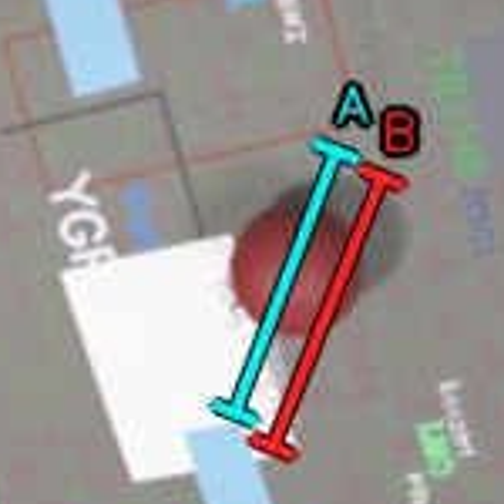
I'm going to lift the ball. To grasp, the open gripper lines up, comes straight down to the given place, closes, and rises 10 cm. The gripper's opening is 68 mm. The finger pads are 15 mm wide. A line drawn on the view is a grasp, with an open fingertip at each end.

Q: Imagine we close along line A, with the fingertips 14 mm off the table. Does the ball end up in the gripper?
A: Yes.
